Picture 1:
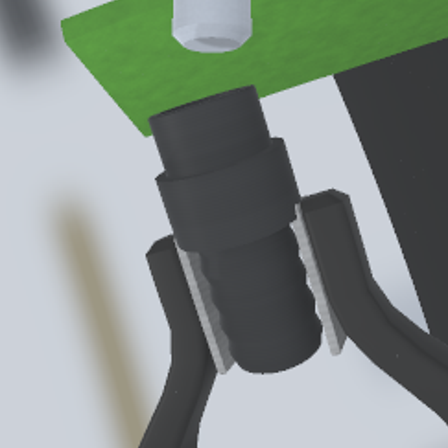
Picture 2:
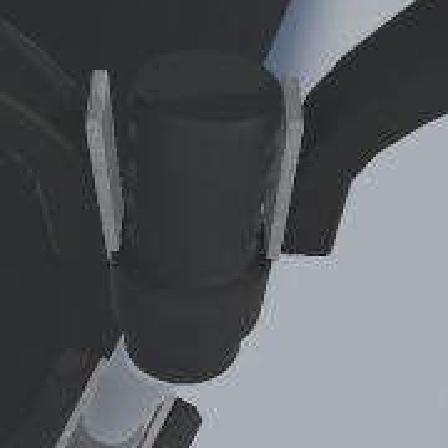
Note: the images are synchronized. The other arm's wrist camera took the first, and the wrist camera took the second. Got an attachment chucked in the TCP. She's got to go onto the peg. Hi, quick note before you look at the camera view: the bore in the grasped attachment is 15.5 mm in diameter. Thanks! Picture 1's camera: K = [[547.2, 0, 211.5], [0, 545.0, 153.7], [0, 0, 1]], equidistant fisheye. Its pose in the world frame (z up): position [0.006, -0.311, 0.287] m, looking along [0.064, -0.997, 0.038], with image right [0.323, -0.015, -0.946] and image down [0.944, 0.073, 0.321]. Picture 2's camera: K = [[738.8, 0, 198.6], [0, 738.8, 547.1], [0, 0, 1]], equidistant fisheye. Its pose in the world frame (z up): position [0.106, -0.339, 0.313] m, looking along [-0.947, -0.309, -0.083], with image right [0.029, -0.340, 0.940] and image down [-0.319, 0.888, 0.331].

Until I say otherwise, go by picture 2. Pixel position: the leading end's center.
(182, 338)
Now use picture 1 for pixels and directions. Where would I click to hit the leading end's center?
(200, 100)
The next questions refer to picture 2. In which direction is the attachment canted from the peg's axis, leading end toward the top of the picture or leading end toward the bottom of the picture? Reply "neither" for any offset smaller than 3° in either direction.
down
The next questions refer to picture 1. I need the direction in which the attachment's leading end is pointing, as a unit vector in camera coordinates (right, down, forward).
[-0.30, -0.94, -0.14]
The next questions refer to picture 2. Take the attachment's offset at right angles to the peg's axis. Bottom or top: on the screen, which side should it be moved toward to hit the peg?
top
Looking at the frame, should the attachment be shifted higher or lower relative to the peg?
Higher
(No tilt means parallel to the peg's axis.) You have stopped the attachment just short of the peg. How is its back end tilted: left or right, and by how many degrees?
Left, 11°
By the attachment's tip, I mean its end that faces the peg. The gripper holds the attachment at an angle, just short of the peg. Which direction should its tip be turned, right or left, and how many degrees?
Left, 11 degrees
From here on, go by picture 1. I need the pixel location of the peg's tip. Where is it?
(212, 45)
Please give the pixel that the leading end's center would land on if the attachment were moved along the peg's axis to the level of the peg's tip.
(201, 42)
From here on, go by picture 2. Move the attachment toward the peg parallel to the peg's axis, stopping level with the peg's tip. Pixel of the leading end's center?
(167, 357)
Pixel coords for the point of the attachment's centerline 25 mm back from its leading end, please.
(193, 231)
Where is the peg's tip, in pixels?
(162, 344)
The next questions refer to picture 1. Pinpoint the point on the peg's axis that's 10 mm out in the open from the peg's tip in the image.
(212, 99)
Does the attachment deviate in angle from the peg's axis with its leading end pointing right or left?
left
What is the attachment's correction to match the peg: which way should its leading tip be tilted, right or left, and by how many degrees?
Right, 18 degrees
